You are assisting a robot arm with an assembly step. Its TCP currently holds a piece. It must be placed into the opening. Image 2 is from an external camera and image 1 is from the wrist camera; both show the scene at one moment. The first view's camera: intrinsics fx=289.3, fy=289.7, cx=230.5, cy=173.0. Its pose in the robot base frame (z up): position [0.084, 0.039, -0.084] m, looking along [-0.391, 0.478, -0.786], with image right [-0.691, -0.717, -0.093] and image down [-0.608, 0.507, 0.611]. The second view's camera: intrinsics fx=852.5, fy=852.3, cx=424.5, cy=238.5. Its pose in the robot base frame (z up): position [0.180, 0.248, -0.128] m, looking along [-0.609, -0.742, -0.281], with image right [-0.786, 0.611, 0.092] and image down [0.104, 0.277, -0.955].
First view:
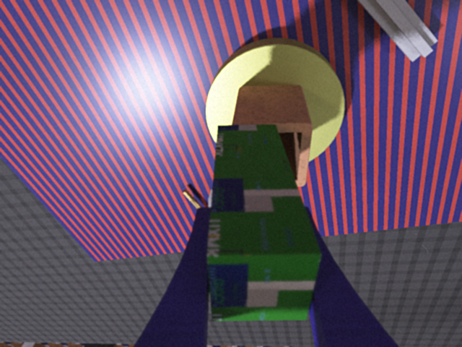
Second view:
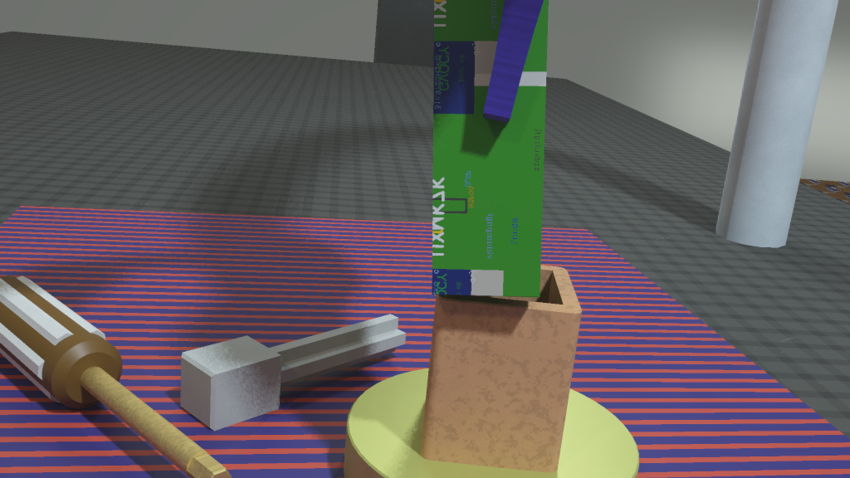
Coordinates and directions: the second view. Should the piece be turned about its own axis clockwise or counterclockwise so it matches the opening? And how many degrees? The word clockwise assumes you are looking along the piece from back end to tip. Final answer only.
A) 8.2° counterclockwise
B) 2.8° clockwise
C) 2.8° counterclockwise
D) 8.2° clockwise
C
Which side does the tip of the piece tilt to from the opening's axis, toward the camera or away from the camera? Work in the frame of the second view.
Toward
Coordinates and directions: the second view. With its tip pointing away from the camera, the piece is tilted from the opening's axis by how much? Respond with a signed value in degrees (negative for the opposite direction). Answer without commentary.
-5.7
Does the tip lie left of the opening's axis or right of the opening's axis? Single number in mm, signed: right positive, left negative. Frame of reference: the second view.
-5
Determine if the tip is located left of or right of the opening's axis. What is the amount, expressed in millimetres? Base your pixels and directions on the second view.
Left, 5 mm
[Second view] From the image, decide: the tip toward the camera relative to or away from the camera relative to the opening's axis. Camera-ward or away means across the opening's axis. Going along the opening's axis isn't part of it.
Toward
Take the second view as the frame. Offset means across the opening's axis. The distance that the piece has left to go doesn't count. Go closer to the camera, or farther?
Farther.
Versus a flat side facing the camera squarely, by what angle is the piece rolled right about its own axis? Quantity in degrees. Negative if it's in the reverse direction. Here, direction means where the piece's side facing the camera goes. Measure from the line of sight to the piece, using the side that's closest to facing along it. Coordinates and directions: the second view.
-0.7
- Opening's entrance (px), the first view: (270, 157)
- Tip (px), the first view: (246, 150)
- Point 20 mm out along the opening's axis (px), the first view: (271, 183)
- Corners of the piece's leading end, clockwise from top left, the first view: (217, 124), (275, 124), (271, 173), (219, 174)
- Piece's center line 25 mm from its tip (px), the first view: (249, 178)
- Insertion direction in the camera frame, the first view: [0.09, -0.61, 0.79]
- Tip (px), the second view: (486, 283)
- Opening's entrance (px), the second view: (506, 281)
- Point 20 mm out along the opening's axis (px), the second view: (515, 212)
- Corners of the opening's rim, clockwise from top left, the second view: (455, 260), (552, 270), (563, 304), (454, 293)
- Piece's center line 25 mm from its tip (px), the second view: (488, 189)
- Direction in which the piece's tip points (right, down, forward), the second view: [-0.01, 0.98, 0.18]
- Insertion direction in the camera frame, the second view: [-0.09, 0.96, 0.28]
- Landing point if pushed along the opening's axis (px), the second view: (485, 293)
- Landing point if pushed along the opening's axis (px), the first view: (246, 147)
